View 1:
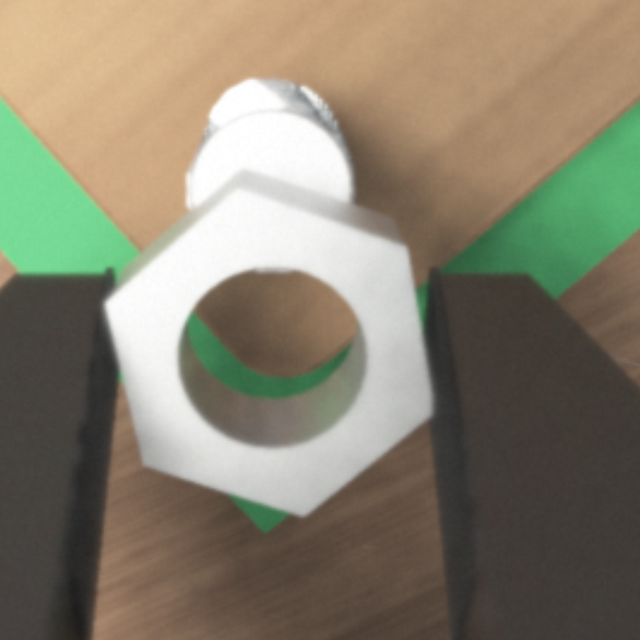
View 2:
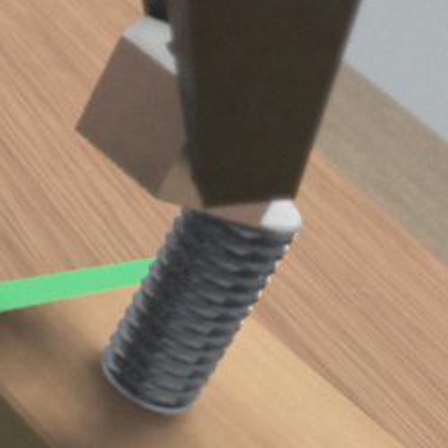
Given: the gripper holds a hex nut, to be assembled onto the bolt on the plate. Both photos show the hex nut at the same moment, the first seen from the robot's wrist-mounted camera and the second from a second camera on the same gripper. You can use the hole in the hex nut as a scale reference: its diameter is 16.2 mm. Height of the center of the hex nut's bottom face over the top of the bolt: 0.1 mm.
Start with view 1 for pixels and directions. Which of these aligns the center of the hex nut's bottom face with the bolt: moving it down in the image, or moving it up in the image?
Up
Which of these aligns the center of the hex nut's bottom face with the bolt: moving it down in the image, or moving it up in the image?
Up
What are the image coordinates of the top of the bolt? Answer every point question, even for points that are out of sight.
[271, 190]
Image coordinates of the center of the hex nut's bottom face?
[272, 317]
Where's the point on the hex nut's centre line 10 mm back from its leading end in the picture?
[272, 347]
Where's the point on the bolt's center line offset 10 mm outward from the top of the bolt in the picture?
[271, 210]
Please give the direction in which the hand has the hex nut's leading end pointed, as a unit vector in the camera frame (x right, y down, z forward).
[0.00, -0.23, 0.97]
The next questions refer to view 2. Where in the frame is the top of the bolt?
[253, 195]
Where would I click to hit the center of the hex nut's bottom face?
[174, 162]
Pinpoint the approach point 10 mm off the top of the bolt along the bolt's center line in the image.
[290, 132]
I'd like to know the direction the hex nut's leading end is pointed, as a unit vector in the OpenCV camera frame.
[-0.48, 0.80, 0.36]
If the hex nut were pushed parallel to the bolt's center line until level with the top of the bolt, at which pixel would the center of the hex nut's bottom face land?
[174, 163]
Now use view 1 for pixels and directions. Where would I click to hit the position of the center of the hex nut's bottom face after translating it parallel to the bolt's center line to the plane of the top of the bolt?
[272, 317]
